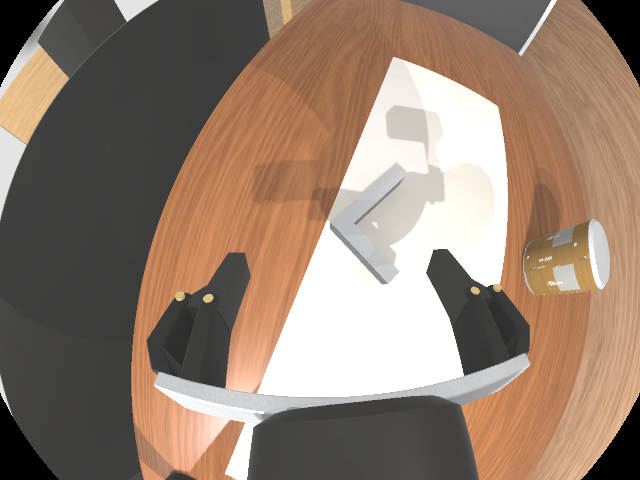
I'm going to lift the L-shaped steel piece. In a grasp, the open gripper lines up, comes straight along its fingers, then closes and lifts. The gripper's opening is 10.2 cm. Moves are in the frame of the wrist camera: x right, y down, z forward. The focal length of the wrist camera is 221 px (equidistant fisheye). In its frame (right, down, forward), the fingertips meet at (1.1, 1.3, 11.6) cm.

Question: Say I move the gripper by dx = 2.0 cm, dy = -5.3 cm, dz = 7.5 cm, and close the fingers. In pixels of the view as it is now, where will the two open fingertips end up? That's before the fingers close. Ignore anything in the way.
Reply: (298, 195) and (409, 196)

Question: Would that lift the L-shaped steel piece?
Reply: No.
